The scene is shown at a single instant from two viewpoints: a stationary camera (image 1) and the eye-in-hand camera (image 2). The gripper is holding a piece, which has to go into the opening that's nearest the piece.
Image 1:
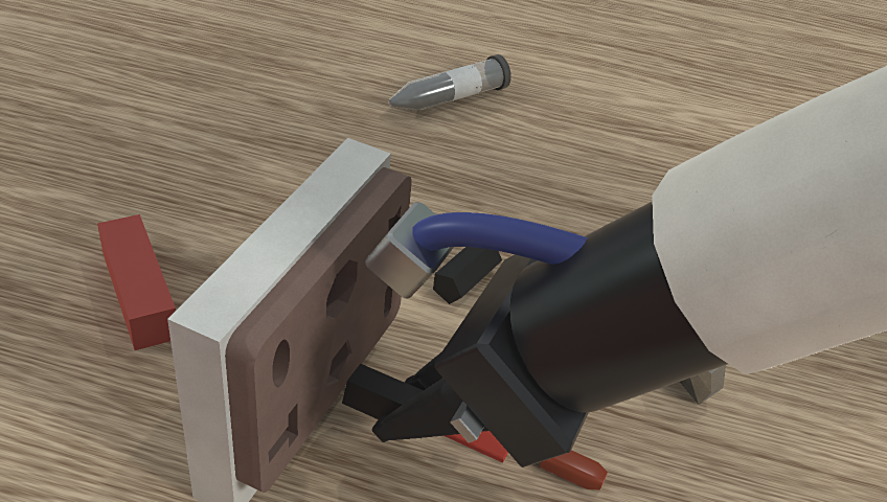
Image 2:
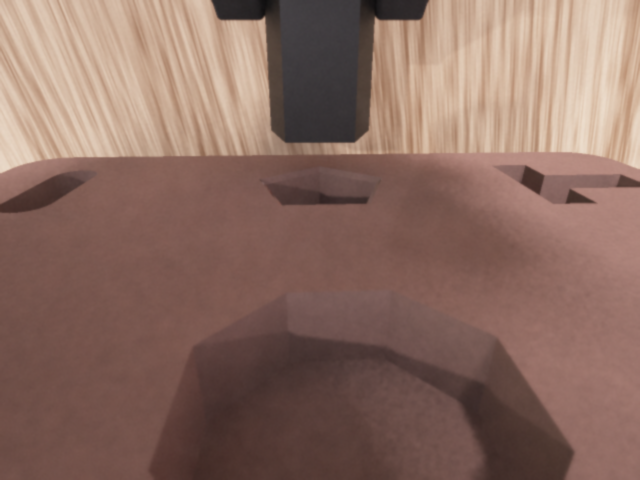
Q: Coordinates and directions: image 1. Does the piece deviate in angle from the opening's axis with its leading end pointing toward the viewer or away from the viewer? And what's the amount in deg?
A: 0°
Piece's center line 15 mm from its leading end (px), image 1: (380, 396)
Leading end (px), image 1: (352, 384)
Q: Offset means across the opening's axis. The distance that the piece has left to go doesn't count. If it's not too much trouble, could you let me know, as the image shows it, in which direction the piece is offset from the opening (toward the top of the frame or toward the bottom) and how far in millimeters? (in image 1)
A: Toward the bottom of the frame, 6.5 mm
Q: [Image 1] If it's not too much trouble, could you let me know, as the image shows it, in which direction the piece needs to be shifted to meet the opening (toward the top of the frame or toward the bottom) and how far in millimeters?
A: Toward the top of the frame, 6.5 mm
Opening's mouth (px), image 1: (339, 363)
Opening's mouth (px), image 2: (322, 184)
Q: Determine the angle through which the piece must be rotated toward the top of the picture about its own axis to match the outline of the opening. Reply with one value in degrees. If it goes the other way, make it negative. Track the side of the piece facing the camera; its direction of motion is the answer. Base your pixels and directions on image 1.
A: -3
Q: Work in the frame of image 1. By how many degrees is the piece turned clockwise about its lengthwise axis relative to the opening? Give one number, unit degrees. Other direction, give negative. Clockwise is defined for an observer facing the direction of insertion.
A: 3
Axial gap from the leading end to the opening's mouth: 7.5 mm
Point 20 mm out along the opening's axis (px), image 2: (322, 70)
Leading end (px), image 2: (319, 133)
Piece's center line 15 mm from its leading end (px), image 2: (319, 52)
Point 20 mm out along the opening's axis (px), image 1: (376, 379)
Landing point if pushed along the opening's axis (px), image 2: (319, 168)
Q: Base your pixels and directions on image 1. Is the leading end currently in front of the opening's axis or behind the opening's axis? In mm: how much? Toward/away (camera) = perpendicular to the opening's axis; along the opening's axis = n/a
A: 8.5 mm behind
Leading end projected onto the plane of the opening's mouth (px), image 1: (339, 378)
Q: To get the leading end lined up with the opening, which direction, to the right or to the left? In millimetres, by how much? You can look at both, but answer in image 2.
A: 0.4 mm right
